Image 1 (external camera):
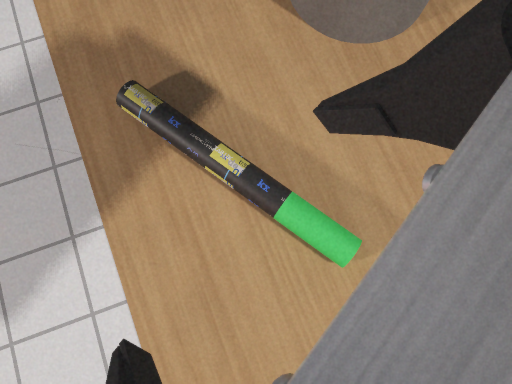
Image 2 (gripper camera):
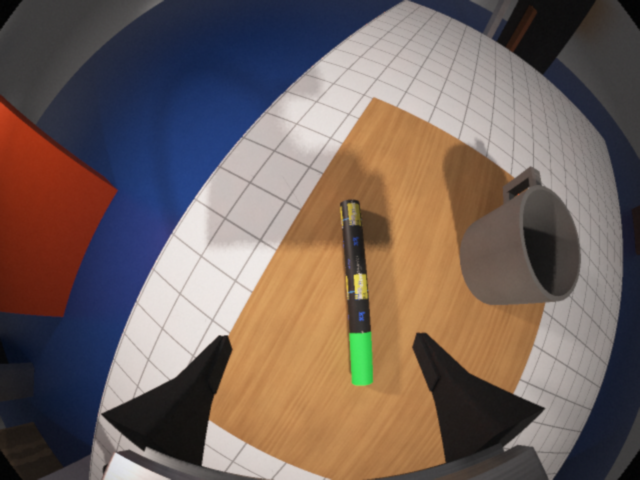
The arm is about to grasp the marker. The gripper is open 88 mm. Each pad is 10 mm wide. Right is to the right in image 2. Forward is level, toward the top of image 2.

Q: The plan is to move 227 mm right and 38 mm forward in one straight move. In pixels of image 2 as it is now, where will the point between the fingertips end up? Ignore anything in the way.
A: [587, 252]

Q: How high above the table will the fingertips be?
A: 74 mm

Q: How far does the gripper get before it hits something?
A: About 88 mm
